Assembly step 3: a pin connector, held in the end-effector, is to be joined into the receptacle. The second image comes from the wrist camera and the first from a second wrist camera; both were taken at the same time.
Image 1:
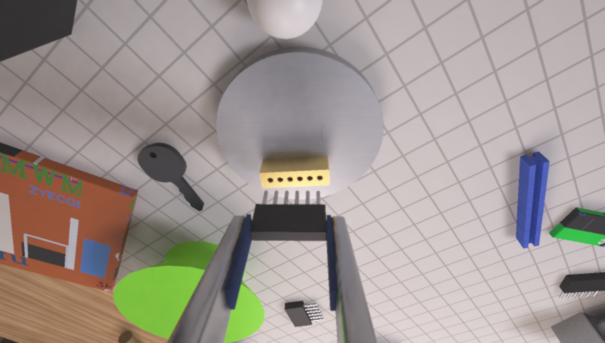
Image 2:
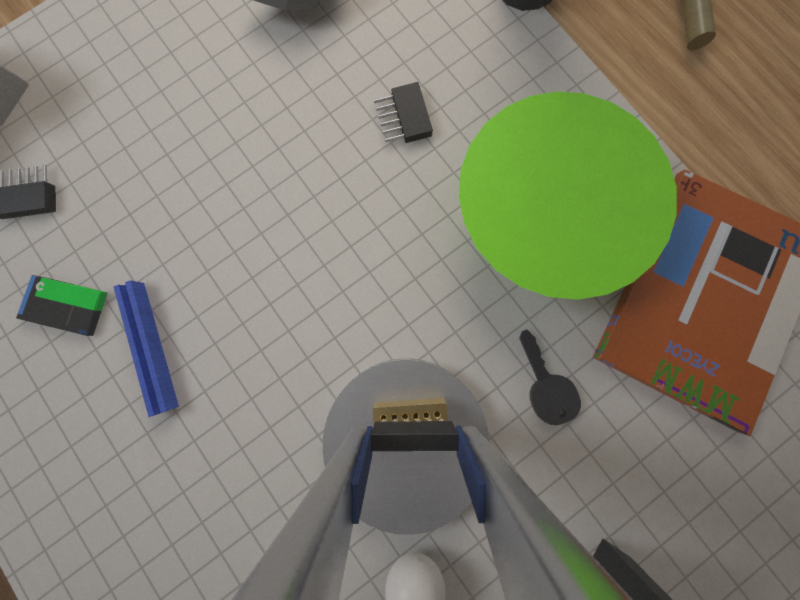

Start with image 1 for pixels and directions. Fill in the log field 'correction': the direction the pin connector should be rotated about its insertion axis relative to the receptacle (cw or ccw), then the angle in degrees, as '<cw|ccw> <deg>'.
ccw 3
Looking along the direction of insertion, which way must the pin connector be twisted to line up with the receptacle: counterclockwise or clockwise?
counterclockwise
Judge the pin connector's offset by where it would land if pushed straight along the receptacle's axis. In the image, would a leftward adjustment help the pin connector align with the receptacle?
No
